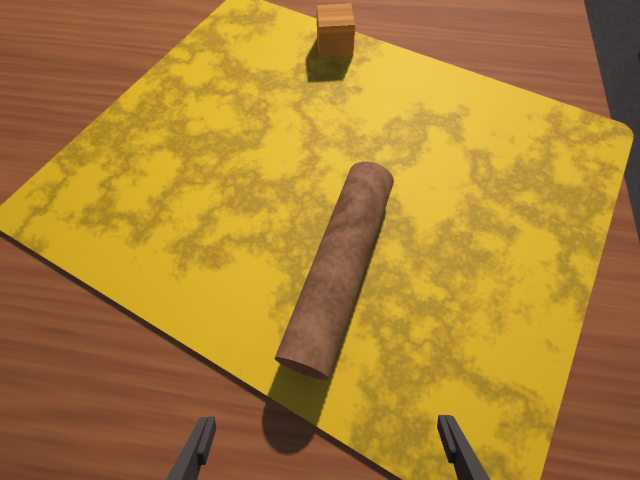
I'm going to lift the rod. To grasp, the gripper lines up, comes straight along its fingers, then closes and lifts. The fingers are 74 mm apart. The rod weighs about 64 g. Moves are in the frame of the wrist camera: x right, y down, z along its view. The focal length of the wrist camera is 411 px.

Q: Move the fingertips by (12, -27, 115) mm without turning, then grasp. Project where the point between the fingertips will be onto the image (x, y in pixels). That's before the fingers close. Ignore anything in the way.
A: (342, 293)

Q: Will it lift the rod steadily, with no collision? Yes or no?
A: Yes

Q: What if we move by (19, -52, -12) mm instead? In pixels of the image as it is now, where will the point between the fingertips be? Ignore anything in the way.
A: (387, 267)

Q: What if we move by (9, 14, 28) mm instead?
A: (346, 423)

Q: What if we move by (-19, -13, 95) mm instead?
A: (289, 324)

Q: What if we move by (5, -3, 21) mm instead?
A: (339, 389)

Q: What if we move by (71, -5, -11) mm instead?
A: (556, 422)

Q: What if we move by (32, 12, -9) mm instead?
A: (428, 472)

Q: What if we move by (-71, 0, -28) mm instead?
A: (62, 467)
